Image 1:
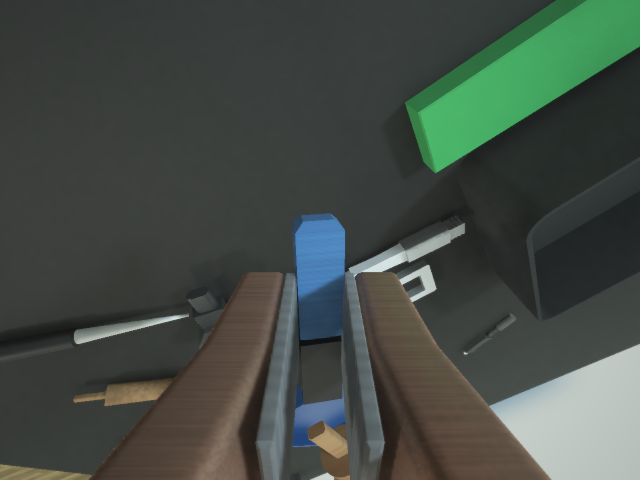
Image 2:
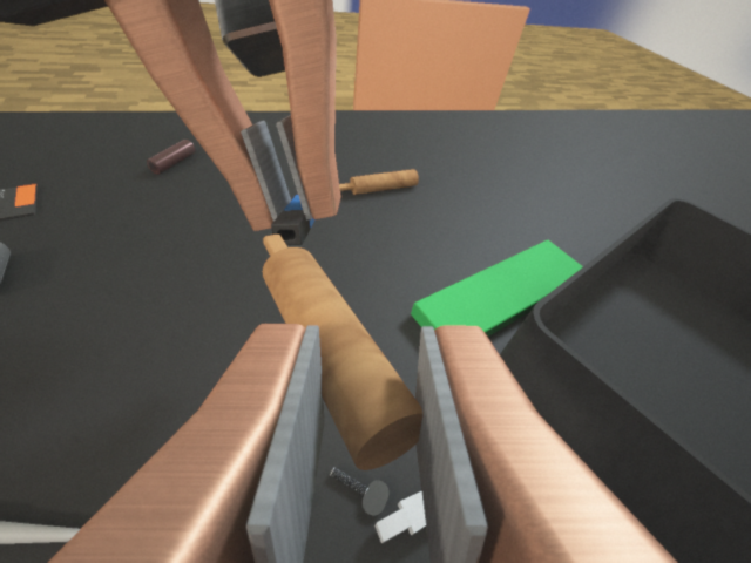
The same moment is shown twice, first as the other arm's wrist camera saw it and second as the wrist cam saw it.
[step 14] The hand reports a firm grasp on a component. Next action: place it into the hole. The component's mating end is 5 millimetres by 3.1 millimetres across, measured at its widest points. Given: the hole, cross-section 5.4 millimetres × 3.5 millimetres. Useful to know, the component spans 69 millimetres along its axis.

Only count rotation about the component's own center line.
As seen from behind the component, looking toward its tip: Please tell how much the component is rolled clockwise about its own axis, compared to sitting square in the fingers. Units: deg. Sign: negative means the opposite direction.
2.9
